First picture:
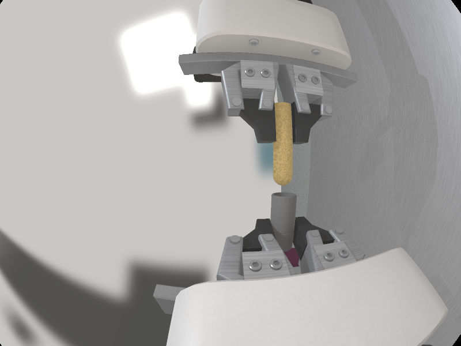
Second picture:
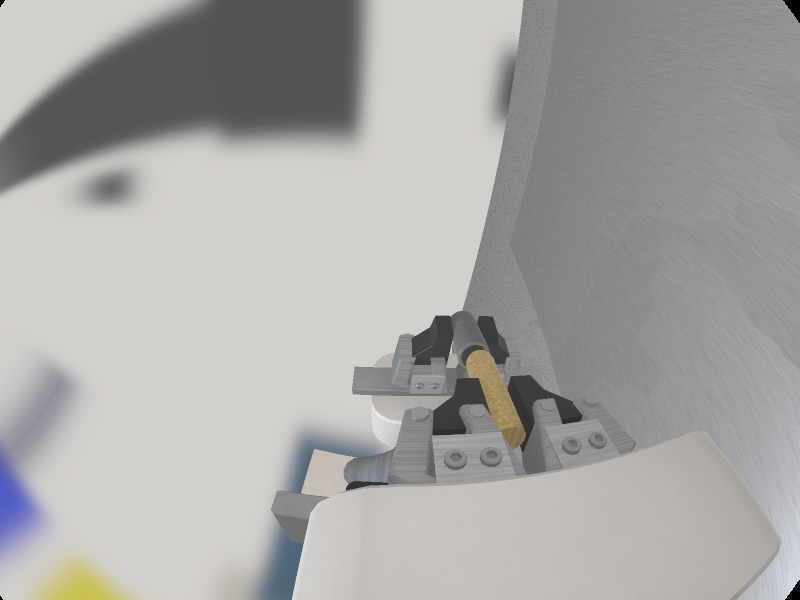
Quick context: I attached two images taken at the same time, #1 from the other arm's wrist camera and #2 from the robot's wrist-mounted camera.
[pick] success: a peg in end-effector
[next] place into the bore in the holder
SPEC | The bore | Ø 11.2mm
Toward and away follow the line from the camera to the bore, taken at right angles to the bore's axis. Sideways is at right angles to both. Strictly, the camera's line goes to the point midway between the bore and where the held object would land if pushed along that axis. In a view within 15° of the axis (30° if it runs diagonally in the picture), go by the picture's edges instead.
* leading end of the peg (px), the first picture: x=282, y=185
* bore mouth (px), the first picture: x=284, y=194
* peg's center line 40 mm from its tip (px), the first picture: x=281, y=112
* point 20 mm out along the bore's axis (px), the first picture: x=284, y=156
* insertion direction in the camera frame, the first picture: [0.01, 1.00, 0.08]
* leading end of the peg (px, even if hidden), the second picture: x=477, y=356
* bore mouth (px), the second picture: x=474, y=356
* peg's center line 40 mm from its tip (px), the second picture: x=504, y=430
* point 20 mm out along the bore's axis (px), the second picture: x=485, y=386
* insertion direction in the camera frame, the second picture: [0.02, -0.39, 0.92]
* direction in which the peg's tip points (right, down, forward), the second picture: [0.02, -0.39, 0.92]
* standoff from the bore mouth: 4 mm
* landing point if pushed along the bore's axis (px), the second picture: x=474, y=350
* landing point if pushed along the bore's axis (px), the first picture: x=282, y=193

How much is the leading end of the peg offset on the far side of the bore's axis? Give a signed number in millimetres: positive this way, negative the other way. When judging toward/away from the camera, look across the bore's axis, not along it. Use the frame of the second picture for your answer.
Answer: -3

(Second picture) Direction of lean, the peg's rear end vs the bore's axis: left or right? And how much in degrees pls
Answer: 0°

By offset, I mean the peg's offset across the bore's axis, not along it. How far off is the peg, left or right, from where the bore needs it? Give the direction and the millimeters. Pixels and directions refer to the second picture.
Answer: 1 mm right

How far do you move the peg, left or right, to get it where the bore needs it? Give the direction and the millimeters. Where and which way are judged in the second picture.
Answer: 1 mm left

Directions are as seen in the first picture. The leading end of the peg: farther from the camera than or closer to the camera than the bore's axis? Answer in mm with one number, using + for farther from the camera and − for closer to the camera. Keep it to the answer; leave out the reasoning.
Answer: 3

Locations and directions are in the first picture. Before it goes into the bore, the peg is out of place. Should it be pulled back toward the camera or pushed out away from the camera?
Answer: Pulled back
